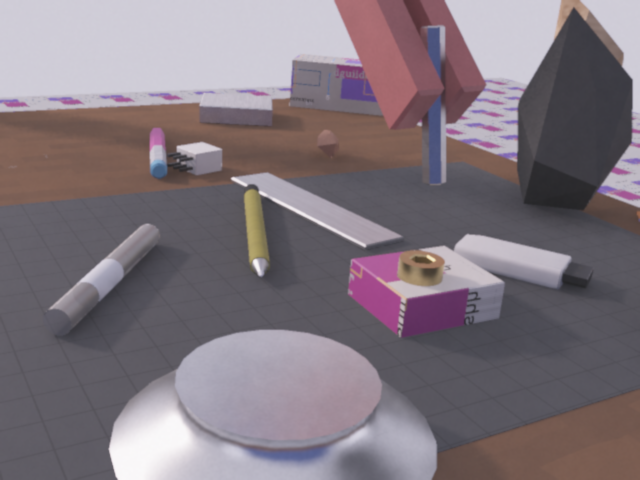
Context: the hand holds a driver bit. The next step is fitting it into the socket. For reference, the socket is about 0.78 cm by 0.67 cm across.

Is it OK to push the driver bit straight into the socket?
Not yet. Tilt the driver bit's upper end 7.7° to the right and 6.2° nearer to the camera, pivoting on its lower end. Move the driver bit 1 mm to the left. Then guide it straight in.
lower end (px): [434, 183]
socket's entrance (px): [422, 259]
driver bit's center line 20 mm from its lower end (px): [433, 120]
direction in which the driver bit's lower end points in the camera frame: [0.05, 0.97, 0.24]
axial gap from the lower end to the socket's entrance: 26 mm
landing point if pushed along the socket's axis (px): [424, 258]
